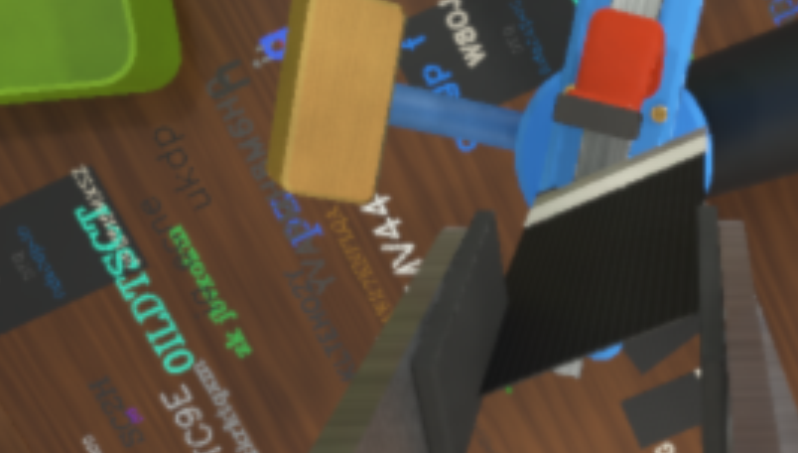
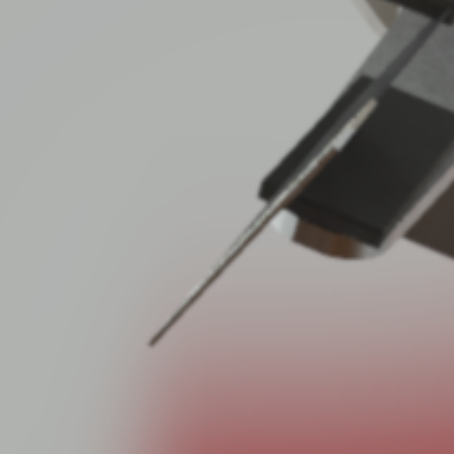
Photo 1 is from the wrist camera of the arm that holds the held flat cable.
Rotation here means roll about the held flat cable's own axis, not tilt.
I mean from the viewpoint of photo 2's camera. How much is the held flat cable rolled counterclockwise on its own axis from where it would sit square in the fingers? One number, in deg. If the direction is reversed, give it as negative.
-23.3

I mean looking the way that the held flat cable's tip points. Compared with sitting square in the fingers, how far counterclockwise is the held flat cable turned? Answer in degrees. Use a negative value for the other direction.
+23.3

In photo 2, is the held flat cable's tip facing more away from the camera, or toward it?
toward

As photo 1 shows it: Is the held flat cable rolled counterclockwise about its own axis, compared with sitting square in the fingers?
yes
